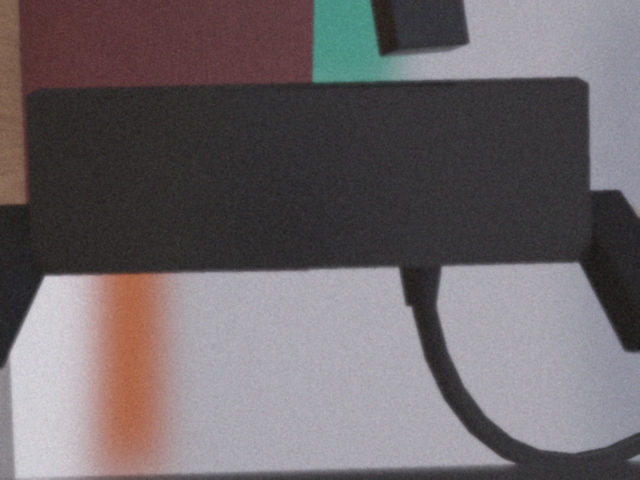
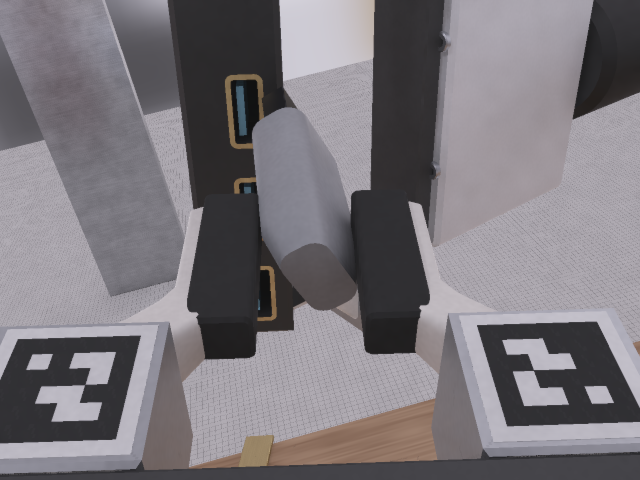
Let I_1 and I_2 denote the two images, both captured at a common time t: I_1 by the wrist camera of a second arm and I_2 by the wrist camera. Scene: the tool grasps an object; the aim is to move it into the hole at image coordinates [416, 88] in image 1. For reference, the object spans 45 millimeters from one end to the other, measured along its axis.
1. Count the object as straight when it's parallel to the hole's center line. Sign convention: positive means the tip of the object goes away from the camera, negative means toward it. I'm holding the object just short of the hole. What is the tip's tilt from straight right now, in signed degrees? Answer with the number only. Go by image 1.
5

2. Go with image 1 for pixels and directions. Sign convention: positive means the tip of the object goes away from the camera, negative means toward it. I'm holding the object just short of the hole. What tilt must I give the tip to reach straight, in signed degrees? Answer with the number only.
-5

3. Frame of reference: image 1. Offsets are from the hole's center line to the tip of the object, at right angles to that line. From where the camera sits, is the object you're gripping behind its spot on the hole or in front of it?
In front

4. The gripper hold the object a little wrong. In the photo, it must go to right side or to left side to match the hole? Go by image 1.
Left side

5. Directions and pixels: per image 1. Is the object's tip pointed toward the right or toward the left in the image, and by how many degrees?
Toward the right, 8°

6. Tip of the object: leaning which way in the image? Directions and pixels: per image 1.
Right

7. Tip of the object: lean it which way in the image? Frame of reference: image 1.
Left
